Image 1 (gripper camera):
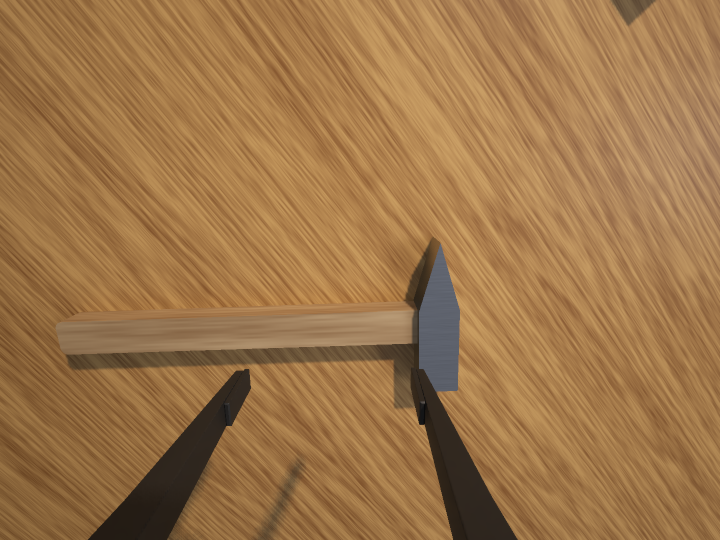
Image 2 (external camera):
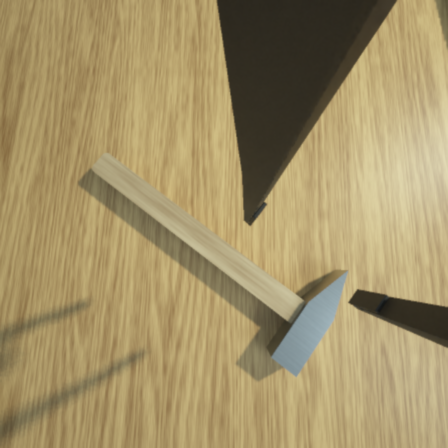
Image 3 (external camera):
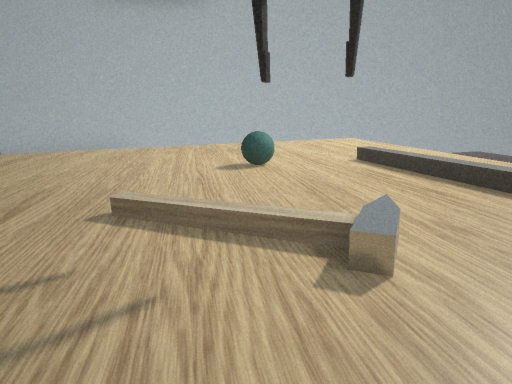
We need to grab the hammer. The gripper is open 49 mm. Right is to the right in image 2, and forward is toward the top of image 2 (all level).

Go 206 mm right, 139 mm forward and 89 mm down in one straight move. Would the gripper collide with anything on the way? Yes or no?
Yes
